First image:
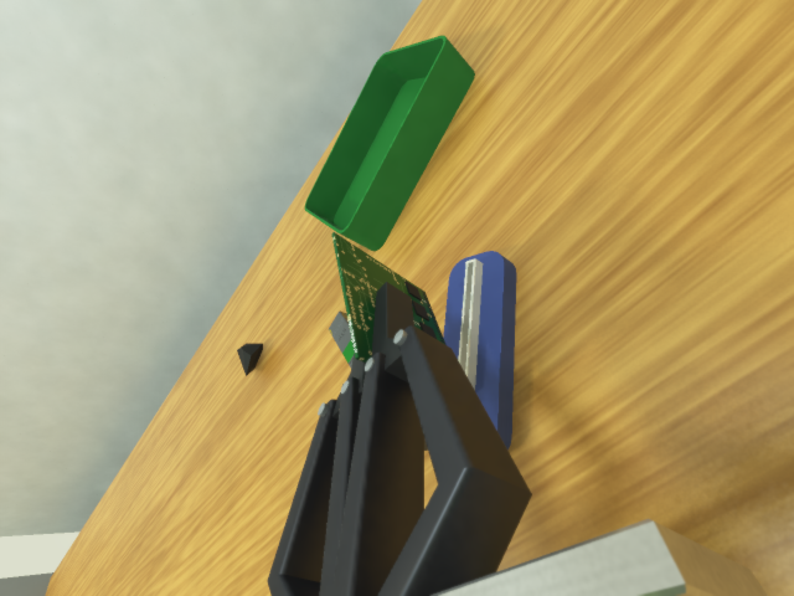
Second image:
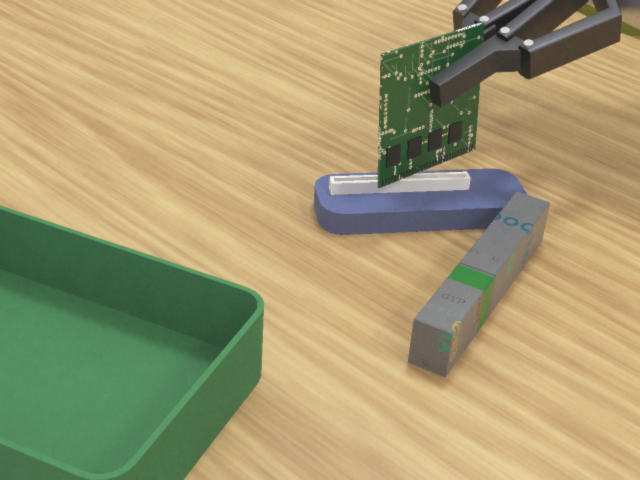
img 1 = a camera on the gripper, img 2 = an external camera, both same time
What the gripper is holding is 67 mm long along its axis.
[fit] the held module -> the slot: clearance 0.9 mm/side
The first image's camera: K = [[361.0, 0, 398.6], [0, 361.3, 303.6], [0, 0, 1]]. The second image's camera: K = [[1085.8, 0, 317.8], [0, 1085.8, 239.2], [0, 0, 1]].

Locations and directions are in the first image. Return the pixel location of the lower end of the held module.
[442, 339]

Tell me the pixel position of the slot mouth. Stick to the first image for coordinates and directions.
[465, 321]

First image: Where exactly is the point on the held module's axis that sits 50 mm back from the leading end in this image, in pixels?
[374, 302]

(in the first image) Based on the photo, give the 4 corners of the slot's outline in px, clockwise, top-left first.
[467, 262], [472, 261], [463, 388], [458, 388]

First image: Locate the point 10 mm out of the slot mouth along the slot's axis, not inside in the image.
[453, 315]

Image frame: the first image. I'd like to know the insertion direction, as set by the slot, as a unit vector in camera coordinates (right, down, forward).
[0.72, 0.31, 0.62]

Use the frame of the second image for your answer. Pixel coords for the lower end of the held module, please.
[427, 168]

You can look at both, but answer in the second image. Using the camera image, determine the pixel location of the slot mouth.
[400, 176]

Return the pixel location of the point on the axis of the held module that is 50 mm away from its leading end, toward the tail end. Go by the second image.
[432, 73]

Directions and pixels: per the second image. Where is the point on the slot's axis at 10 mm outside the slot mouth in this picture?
[402, 159]

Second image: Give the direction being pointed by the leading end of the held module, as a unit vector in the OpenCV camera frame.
[0.01, 0.87, 0.50]

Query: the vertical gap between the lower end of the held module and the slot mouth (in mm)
8.8 mm

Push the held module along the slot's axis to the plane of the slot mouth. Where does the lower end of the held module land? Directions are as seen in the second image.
[425, 183]

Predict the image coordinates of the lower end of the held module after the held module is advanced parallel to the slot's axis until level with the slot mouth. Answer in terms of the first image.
[453, 343]

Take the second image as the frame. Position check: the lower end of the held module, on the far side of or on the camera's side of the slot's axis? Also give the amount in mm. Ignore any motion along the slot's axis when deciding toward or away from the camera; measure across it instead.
camera's side, 3.3 mm

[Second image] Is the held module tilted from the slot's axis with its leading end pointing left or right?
right

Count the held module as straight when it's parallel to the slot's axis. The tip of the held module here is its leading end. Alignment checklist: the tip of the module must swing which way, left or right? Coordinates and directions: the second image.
left

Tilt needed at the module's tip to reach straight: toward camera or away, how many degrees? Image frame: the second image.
Away, 4°

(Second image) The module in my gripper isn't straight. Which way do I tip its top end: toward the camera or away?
Toward the camera.

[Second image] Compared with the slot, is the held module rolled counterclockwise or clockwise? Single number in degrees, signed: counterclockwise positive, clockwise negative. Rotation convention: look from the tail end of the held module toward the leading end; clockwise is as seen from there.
31

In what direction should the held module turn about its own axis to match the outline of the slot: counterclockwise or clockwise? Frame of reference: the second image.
clockwise
